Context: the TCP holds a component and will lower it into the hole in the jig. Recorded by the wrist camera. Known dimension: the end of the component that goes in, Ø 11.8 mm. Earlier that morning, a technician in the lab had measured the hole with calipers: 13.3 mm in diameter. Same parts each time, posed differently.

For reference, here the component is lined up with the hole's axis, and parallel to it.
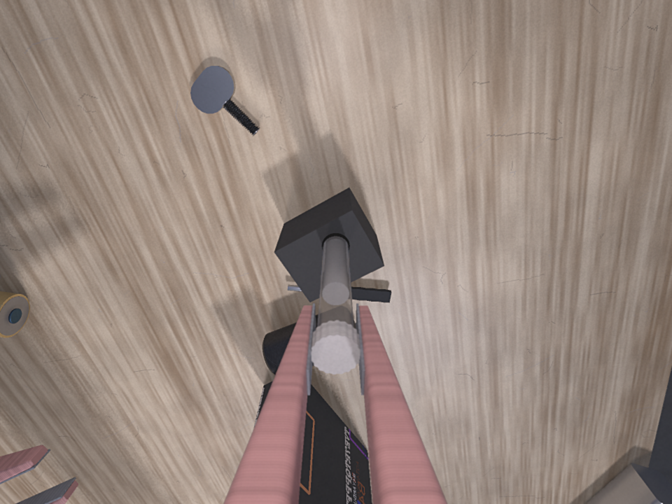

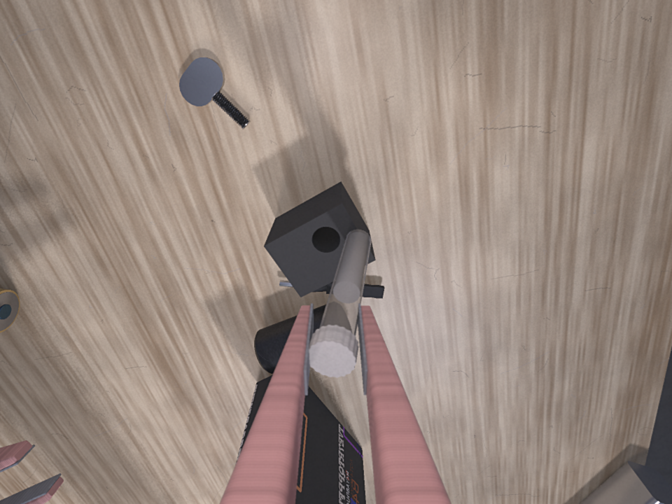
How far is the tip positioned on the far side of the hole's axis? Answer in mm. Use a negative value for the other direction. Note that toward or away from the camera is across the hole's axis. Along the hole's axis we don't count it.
0
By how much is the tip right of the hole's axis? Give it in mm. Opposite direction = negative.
15
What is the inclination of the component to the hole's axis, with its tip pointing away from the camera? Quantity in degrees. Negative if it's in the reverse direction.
-4.3
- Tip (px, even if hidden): (358, 239)
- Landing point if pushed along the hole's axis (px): (358, 238)
